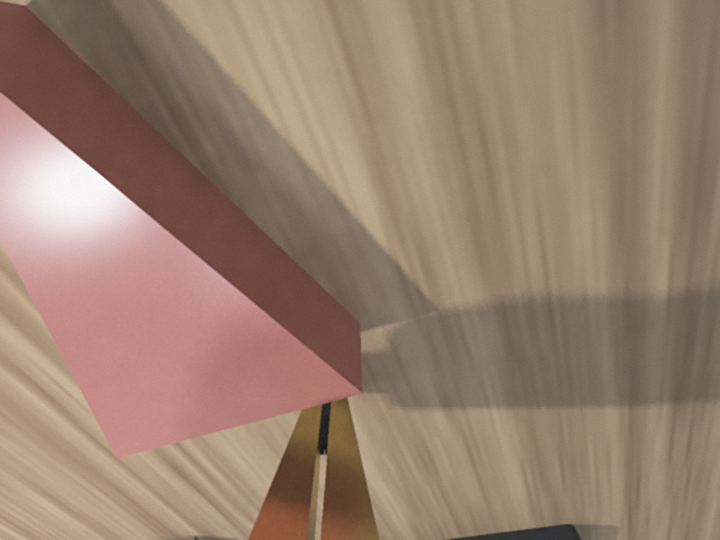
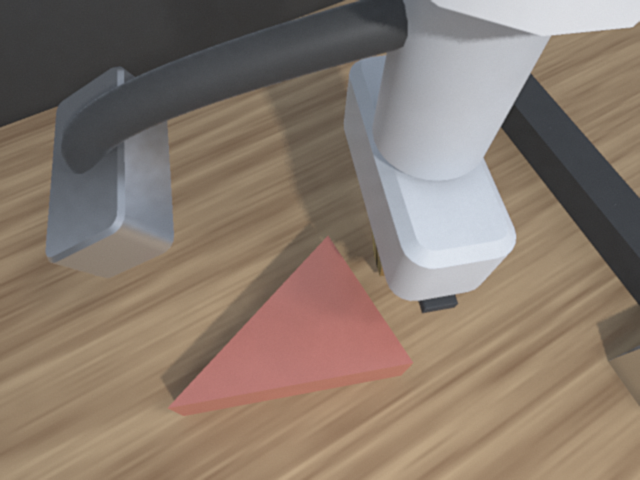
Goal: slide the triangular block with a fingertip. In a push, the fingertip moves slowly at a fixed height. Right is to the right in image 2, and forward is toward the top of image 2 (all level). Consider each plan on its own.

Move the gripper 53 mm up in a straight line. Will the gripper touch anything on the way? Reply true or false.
false

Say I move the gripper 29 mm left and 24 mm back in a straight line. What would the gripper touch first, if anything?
The triangular block

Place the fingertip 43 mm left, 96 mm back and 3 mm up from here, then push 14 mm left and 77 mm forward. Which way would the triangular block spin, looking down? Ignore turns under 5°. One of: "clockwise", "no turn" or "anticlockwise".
clockwise

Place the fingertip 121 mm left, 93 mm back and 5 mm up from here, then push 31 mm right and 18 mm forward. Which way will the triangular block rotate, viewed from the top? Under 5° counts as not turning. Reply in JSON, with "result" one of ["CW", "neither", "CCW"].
{"result": "neither"}

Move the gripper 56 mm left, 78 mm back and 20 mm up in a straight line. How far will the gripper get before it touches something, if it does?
About 18 mm

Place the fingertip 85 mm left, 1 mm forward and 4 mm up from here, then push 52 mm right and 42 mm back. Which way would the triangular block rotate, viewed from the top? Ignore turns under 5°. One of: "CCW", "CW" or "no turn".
CW
